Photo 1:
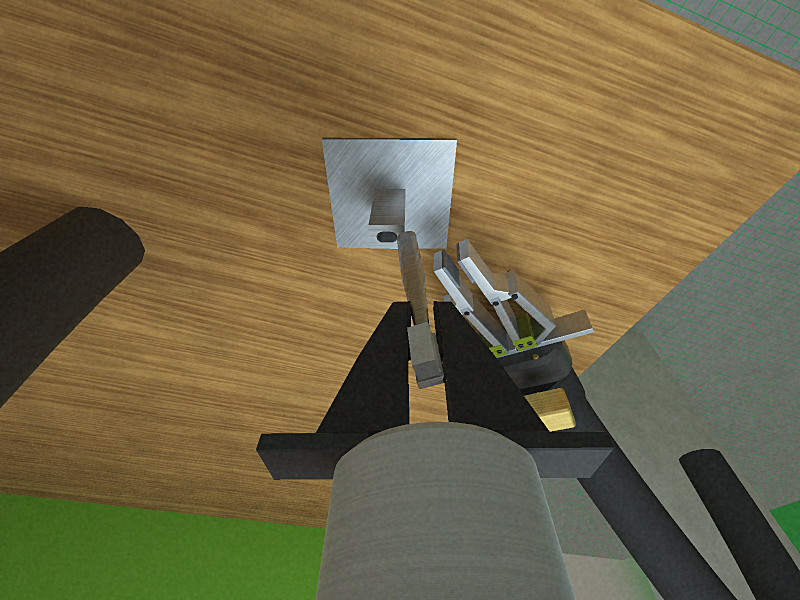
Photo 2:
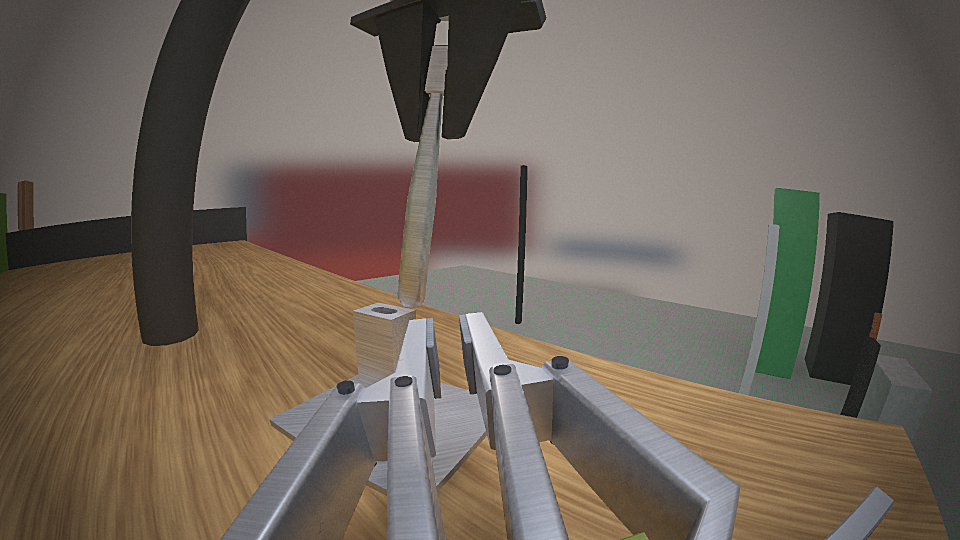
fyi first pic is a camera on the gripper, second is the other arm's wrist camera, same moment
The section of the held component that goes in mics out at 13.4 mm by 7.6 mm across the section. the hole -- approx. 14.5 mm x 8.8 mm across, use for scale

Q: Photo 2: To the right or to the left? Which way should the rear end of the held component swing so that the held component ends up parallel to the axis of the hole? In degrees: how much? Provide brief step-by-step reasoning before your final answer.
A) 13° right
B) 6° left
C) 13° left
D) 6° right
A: Leading end at (410, 306)
50 mm back along its center line: (421, 199)
If it were straight, that would be at (409, 199)
The difference has a component of 11.9 px to the right
At about 2.19 px/mm, that's 11.9 / 2.19 = 5.4 mm
Its rear end leans asin(5.4 / 50) = 6° that way, so its leading end points to the left
Final answer: B
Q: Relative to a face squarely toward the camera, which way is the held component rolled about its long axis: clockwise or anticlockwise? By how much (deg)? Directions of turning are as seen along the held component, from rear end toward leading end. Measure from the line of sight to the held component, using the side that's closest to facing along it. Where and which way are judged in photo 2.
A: clockwise, 17°
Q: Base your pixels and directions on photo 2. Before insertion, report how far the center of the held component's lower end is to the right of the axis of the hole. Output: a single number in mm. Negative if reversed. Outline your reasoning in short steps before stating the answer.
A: Leading end at (410, 306), hole at (384, 310)
Gap along the axis ≈ 3.3 mm
Pushed straight in, it lands at (410, 312)
Its miss has a component of 26.3 px to the right
Scale that way ≈ 2.06 px/mm
Offset = 26.3 / 2.06 = 12.8 mm
Final answer: 12.8
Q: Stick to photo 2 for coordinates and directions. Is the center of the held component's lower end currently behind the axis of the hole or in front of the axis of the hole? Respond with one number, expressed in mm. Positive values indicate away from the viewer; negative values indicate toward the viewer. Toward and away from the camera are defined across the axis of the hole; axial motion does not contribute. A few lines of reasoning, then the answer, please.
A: Photo 2: leading end at (410, 306), hole at (384, 310)
Photo 1: leading end at (405, 234), hole at (386, 237)
Let g be the gap along the axis, d the offset away from photo 2's camera, and s the offset to the right in photo 2
s ≈ 12.8 mm
In photo 2 it looks 1.5 mm out along the axis: 0.96 g + 0.28 d - 0.01 s = 1.5
In photo 1 it looks -3.0 mm out along the axis: 0.52 g - 0.6 d - 0.61 s = -3.0
Solving: g = 3.2 mm, d = -5.2 mm
Final answer: -5.2
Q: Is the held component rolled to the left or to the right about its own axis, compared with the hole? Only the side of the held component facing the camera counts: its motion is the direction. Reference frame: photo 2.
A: right
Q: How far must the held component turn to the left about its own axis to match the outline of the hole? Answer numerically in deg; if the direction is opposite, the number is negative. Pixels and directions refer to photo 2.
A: 18
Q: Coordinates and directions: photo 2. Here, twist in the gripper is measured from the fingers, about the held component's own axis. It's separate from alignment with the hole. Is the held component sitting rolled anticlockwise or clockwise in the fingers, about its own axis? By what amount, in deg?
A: anticlockwise, 18°
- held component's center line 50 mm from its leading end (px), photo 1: (412, 274)
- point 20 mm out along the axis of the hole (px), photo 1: (385, 253)
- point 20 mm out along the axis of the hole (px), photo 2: (382, 269)
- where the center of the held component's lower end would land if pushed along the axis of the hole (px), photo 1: (405, 232)
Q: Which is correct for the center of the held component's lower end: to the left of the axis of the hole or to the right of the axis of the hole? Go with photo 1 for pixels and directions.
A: right
